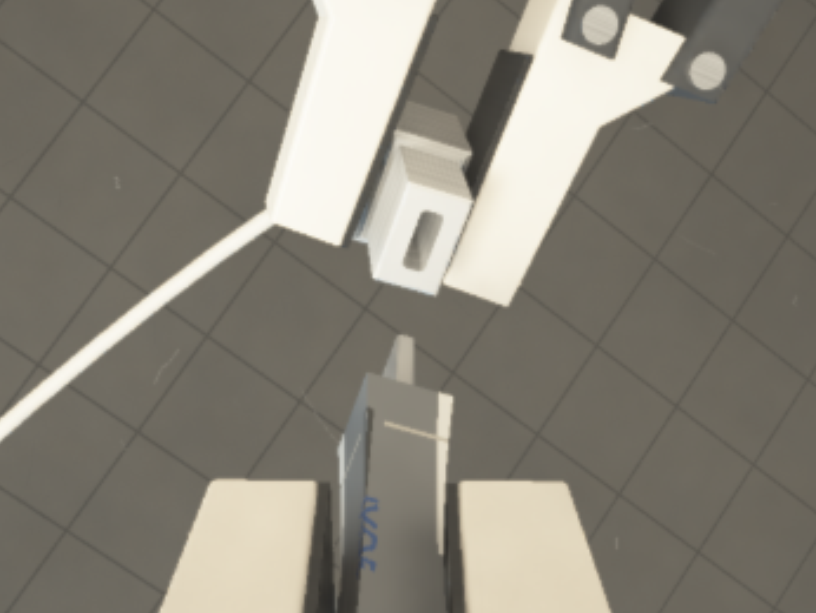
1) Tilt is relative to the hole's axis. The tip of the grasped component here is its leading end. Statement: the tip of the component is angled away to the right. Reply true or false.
true
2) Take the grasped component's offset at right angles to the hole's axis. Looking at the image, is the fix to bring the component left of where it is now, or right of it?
The fix is to bring it right.
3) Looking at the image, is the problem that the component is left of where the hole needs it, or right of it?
It's left of it.
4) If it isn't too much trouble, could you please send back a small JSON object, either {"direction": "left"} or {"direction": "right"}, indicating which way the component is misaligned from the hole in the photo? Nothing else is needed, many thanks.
{"direction": "left"}
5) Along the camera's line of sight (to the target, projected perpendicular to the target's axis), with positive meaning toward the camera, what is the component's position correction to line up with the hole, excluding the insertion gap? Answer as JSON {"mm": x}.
{"mm": 9.9}
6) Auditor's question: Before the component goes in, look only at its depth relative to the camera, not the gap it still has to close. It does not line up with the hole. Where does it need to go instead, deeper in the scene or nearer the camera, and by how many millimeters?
Nearer the camera, 9.9 mm
